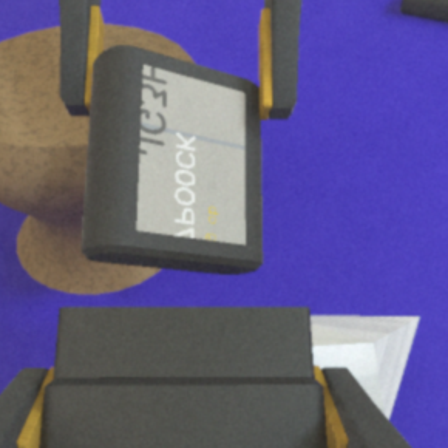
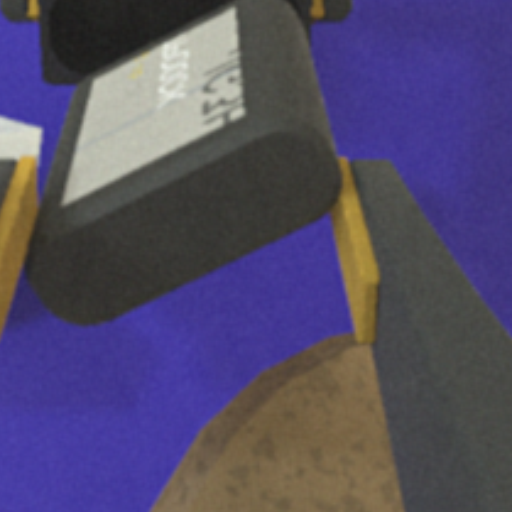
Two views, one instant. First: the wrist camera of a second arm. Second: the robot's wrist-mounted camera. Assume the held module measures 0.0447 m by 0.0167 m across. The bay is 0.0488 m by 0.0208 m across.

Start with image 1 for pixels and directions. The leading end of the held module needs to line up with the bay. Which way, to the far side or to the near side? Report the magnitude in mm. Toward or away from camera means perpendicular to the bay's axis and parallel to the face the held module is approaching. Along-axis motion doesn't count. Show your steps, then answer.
Image 1: leading end at (175, 265), bay at (185, 318)
Image 2: leading end at (187, 71), bay at (175, 30)
Let g be the gap along the axis, d the offset away from image 1's camera, and s the offset to the right in image 1
s ≈ -2.3 mm
In image 1 it looks 12.5 mm out along the axis: 0.98 g - 0.2 d = 12.5
In image 2 it looks 7.2 mm out along the axis: 0.49 g + 0.87 d + 0.04 s = 7.2
Solving: g = 13.0 mm, d = 1.1 mm
So: 1.1 mm to the near side
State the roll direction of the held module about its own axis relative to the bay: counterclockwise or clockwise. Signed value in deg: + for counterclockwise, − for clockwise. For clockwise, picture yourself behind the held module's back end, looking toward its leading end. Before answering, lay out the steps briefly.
Across its leading end, its midline runs from (90, 256) to (249, 272)
Matched to the bay, that would run from (86, 263) to (264, 266)
So it's rolled about 29° counterclockwise
So: 29
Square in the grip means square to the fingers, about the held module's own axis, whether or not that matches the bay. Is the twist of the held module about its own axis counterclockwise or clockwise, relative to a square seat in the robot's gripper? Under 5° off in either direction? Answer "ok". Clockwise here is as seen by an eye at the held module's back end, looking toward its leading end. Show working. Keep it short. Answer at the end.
Across its leading end, its midline runs from (90, 256) to (249, 272)
Square in the fingers, that would run from (86, 263) to (264, 266)
So it's rolled about 29° counterclockwise
So: counterclockwise
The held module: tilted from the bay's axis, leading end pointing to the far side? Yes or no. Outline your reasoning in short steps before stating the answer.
Leading end at (175, 265)
30 mm back along its center line: (178, 145)
If it were straight, that would be at (177, 151)
The difference has a component of 7.1 px to the near side
At about 1.87 px/mm, that's 7.1 / 1.87 = 3.8 mm
Its back end leans asin(3.8 / 30) = 7° that way, so its leading end points to the far side
So: yes
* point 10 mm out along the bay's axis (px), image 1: (185, 275)
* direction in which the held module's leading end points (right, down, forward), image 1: [-0.01, 0.97, -0.25]
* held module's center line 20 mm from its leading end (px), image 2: (185, 124)
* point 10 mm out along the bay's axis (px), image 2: (175, 57)
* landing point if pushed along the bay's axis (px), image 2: (187, 35)
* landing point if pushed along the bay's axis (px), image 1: (175, 319)
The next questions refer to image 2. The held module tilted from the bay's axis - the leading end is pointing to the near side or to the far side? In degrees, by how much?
7° to the far side
